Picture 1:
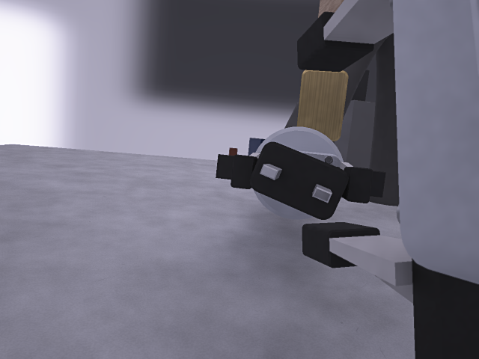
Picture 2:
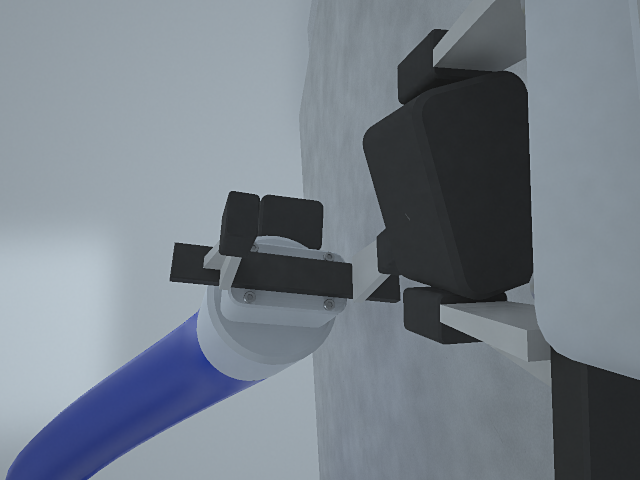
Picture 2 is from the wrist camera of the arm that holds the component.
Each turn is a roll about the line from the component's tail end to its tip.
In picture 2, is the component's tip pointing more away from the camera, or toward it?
Away
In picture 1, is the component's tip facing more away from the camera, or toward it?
Toward
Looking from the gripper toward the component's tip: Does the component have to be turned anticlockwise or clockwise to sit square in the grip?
Clockwise
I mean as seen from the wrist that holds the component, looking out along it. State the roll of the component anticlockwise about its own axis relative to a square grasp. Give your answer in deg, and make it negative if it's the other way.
+16
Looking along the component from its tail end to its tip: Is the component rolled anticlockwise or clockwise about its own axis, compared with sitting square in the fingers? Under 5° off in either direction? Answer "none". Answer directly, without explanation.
Anticlockwise
